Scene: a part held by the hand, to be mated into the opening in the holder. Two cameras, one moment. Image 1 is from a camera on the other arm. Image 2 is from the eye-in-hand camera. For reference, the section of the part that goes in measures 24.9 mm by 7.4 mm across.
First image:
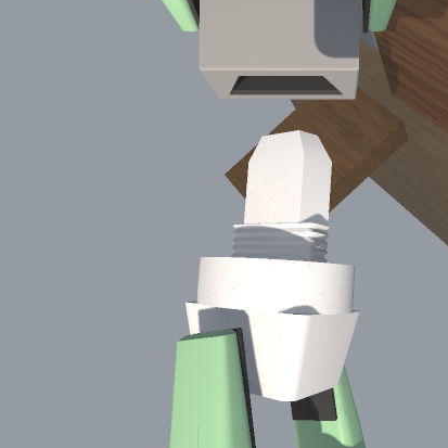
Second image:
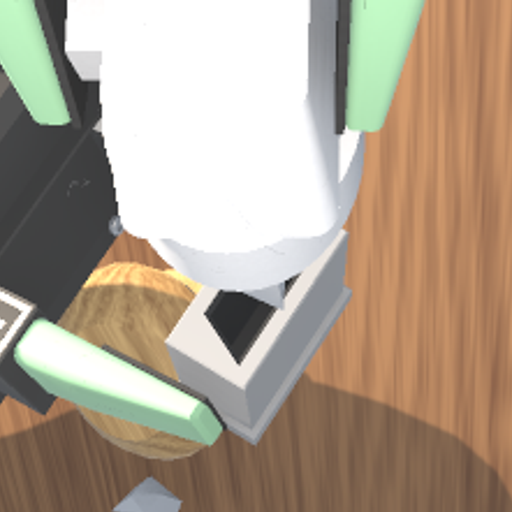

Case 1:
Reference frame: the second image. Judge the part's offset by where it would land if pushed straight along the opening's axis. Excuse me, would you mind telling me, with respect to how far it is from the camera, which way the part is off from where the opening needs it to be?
Too near the camera

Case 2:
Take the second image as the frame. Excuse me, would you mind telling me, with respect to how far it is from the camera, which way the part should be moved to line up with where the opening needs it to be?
Farther from the camera

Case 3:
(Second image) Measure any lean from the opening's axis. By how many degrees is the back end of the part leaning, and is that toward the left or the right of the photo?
4°, toward the left.

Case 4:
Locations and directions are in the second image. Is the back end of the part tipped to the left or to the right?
left

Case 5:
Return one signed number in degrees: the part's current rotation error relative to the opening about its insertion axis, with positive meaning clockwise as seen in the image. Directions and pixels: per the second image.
-31

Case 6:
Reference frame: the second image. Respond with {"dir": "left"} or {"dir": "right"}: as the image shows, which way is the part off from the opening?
{"dir": "right"}

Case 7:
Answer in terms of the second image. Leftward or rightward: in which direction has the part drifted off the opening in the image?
Rightward

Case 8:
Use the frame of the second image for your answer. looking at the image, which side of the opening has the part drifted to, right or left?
right
